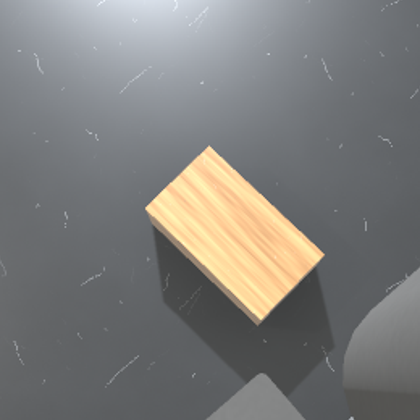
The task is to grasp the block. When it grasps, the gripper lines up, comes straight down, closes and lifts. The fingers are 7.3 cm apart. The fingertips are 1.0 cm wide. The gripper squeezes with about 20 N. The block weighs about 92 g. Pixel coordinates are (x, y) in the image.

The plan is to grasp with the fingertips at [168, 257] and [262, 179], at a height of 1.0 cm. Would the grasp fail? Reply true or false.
false
